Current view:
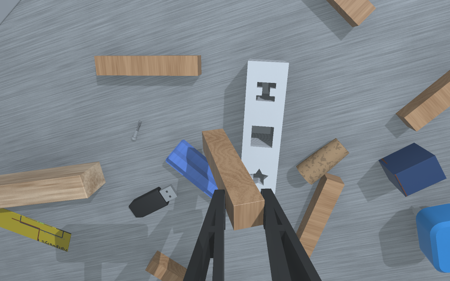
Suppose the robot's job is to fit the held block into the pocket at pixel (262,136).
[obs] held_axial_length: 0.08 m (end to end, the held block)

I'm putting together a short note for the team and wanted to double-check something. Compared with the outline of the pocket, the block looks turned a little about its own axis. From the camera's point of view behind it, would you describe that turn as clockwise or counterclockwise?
Counterclockwise

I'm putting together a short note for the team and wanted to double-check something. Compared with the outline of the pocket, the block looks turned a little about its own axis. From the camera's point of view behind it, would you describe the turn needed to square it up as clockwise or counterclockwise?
Clockwise

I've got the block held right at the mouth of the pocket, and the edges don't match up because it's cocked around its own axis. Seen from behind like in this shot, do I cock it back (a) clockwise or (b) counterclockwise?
a

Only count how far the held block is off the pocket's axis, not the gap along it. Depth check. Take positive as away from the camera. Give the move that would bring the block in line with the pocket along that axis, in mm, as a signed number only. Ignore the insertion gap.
-7.9

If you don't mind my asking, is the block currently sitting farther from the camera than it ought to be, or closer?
farther

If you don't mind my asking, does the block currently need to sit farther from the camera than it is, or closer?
closer

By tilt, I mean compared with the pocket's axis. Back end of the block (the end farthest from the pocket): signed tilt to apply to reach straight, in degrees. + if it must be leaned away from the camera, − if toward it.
-5°

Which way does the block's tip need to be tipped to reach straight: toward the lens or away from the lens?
Away from the lens, by 5°.

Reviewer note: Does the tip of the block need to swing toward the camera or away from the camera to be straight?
The tip needs to swing 5° away from the camera.

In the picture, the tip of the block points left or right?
left

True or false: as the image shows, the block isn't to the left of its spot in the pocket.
False
